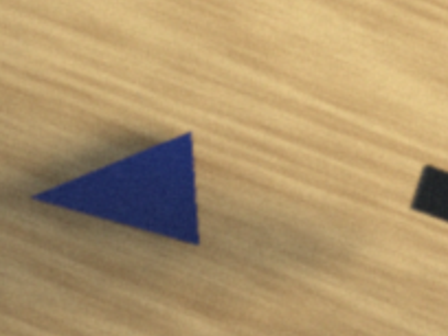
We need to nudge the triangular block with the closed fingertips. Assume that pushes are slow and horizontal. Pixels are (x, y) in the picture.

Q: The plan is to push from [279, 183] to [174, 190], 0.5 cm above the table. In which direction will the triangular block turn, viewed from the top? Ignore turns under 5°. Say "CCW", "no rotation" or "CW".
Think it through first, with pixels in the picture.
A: In the picture, it goes mostly left.
The center of mass is at [140, 192].
The push's line passes through the center of mass.
Pushing left, through the center of mass, slides it with almost no turn.
Answer: no rotation
